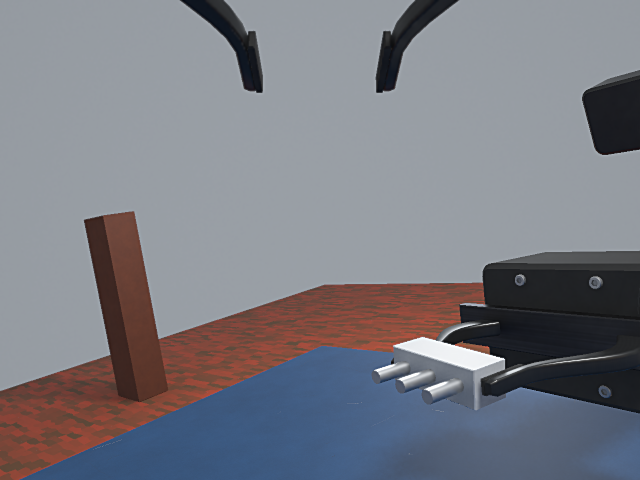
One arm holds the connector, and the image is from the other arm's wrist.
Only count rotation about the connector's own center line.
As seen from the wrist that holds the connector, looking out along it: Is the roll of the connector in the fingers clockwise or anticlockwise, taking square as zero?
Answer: anticlockwise
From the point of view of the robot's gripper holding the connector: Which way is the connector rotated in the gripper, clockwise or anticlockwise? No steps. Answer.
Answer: anticlockwise
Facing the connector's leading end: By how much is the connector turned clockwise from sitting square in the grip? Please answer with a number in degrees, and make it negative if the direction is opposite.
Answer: 5
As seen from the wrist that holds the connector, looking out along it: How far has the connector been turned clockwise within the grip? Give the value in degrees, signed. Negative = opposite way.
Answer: -5
